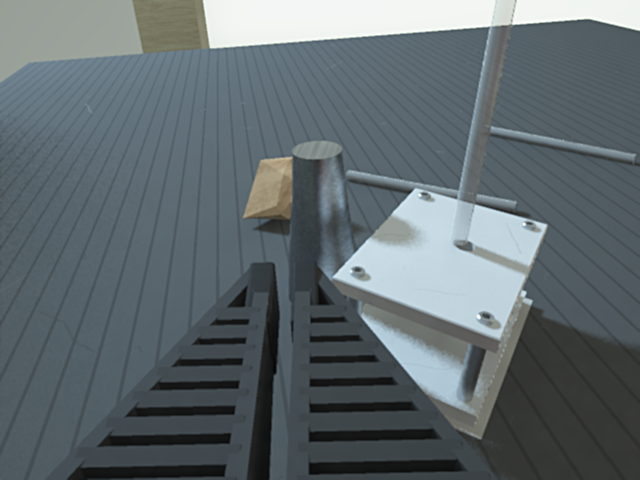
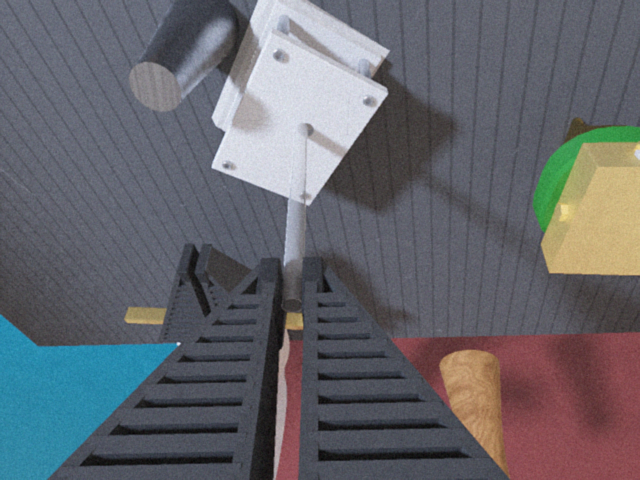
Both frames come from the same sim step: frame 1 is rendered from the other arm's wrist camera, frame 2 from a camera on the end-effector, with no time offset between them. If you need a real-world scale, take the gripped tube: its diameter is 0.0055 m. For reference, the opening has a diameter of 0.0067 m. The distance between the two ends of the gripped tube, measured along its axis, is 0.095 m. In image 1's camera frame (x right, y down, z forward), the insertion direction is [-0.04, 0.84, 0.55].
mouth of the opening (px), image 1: (465, 245)
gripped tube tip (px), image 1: (458, 241)
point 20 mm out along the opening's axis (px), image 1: (477, 190)
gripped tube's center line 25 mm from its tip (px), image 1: (473, 167)
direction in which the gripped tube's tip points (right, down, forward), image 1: [-0.06, 0.89, 0.44]
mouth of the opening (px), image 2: (306, 129)
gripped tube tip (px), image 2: (300, 128)
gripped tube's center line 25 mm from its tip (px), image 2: (299, 159)
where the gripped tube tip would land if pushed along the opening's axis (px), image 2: (300, 127)
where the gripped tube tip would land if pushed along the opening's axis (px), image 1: (458, 243)
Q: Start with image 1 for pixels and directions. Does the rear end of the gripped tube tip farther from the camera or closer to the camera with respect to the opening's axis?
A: farther
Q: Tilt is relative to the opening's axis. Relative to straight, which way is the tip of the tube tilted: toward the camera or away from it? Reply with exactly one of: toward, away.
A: toward
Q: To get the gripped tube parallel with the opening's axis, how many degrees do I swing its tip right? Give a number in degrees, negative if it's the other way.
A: -1.0
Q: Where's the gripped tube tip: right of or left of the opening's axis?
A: left
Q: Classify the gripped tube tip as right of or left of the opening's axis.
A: left
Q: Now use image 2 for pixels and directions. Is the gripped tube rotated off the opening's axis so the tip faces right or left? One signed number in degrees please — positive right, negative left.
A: -0.6
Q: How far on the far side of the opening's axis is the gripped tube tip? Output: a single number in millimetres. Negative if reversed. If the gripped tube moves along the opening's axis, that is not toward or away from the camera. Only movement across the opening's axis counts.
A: -1
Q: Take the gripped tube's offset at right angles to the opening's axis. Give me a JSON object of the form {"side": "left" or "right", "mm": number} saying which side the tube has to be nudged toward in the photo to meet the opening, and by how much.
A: {"side": "right", "mm": 2}
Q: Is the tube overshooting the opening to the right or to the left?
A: left
